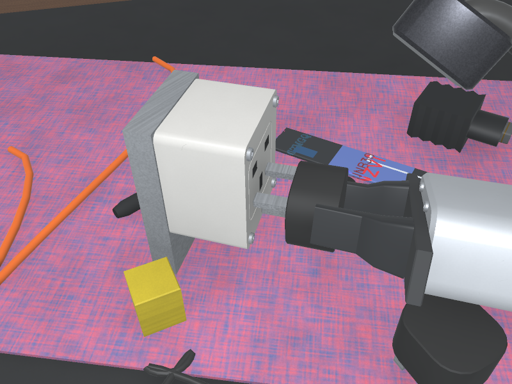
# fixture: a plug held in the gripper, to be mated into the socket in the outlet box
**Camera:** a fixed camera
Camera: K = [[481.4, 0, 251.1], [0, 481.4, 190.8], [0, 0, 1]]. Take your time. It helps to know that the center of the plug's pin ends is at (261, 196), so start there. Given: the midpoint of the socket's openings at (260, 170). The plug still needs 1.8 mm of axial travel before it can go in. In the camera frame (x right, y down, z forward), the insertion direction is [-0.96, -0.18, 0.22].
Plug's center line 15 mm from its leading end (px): (289, 201)
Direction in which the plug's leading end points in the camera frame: [-0.96, -0.17, 0.23]
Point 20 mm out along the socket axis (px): (299, 177)
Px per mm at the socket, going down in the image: 1.9
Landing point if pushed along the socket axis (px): (258, 195)
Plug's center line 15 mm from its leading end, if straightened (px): (289, 201)

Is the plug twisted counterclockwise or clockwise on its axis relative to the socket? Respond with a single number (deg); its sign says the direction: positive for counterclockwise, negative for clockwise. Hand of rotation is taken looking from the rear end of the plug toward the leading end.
6

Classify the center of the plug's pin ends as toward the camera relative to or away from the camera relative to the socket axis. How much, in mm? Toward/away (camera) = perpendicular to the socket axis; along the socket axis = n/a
Unclear from this view: somewhere between 2.0 mm toward and 9.0 mm away. A closer look or another angle would help.

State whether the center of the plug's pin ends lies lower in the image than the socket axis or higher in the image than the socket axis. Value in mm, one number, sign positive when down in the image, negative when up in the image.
13.1
